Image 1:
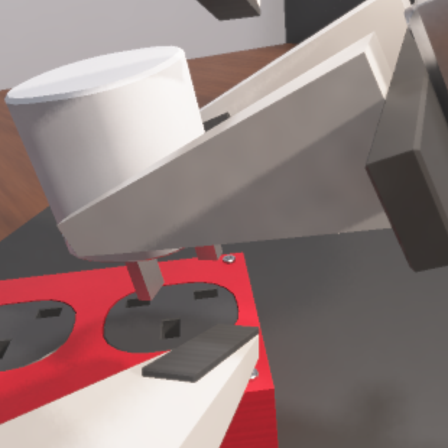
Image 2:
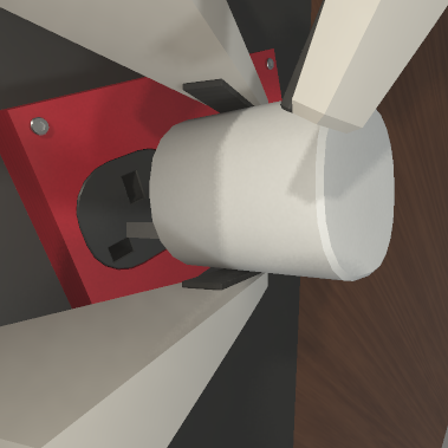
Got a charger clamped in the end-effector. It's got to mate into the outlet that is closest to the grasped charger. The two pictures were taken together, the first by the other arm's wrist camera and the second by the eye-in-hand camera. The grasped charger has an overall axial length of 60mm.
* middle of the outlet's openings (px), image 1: (171, 313)
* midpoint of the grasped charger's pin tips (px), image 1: (164, 276)
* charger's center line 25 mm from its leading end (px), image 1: (138, 199)
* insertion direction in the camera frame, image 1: [0.08, 0.92, 0.38]
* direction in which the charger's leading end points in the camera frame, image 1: [0.21, 0.87, 0.45]
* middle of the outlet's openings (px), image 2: (140, 208)
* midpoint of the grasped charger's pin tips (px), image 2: (165, 196)
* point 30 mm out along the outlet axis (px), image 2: (201, 220)
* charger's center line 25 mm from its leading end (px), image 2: (232, 193)
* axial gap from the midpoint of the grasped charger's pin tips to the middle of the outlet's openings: 16.8 mm
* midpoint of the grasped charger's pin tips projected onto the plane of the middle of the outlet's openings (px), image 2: (134, 191)
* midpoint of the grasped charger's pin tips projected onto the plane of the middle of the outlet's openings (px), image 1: (171, 325)
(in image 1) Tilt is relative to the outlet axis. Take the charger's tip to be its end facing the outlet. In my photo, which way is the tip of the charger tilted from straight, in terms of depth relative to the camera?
Away from the camera
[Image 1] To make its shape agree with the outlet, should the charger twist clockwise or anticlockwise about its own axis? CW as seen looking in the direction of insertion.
anticlockwise
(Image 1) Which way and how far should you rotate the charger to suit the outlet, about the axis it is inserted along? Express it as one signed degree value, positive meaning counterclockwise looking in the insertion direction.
+25.5°
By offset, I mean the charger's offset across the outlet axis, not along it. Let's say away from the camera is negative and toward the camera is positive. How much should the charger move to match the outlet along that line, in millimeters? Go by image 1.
-6.2 mm
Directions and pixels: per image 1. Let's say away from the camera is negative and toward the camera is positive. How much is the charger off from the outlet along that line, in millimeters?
+6.2 mm
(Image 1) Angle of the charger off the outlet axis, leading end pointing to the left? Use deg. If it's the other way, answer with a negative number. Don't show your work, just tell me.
-8.5
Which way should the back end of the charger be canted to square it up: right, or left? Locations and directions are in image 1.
It should be canted right.
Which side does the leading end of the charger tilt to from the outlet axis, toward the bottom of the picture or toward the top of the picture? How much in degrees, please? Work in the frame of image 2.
7.7 degrees down
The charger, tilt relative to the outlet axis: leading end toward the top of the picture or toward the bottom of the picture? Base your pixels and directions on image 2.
down
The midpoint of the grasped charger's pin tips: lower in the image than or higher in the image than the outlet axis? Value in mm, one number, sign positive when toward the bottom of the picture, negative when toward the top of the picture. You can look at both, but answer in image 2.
-5.1
